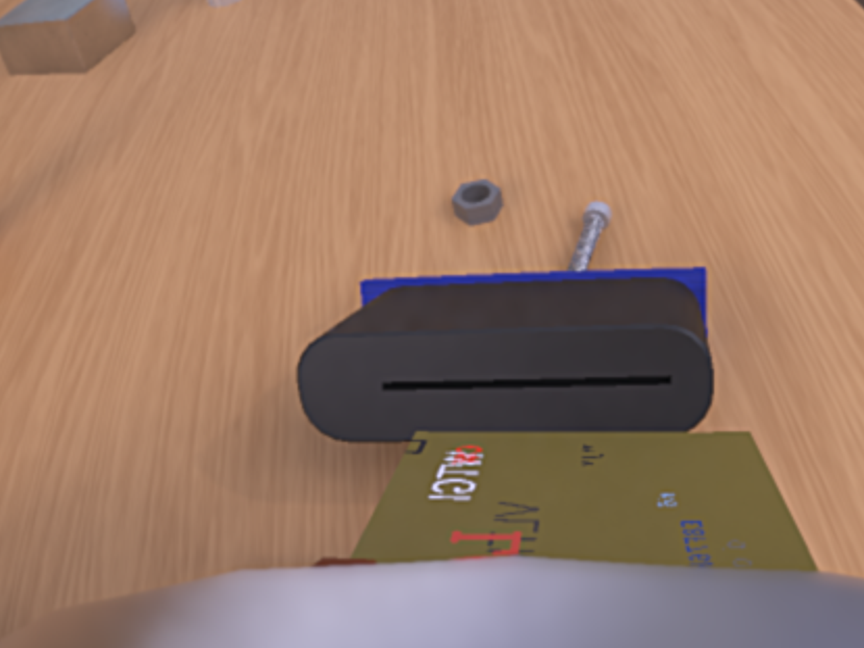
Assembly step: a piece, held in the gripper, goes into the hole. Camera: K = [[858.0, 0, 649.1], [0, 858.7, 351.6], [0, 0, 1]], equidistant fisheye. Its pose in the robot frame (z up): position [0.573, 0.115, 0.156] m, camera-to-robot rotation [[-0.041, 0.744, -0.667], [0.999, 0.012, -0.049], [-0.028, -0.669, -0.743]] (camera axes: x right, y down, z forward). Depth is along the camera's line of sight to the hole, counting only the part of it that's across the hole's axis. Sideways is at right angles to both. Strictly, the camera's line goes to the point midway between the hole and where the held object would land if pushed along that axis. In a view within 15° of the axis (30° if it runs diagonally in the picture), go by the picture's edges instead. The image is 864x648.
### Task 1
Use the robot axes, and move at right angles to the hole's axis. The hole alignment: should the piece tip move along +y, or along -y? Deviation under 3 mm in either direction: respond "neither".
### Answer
-y
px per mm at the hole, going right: 5.4
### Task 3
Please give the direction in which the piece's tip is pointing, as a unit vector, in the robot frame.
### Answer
[-0.84, -0.12, -0.54]
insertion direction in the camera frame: [0.01, -0.27, 0.96]
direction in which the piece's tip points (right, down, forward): [-0.07, -0.26, 0.96]
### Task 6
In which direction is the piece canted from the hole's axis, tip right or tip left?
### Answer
left
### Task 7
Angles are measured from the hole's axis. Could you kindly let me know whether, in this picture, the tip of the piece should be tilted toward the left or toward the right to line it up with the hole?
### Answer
The tip should be tilted toward the right.
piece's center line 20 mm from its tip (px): x=581, y=485
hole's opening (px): x=522, y=383
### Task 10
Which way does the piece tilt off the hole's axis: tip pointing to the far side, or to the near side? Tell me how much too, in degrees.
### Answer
2° to the far side
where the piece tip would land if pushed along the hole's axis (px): x=592, y=391
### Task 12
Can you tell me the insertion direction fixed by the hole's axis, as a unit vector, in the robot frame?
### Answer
[-0.84, -0.04, -0.53]
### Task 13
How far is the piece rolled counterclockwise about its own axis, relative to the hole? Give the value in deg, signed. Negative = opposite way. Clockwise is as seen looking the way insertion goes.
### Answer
-3
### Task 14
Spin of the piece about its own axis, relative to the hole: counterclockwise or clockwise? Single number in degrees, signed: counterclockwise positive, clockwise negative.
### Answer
-3
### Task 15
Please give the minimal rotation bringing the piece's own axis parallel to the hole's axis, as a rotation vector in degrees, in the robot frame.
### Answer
[2, 0, -4]
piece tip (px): x=582, y=434
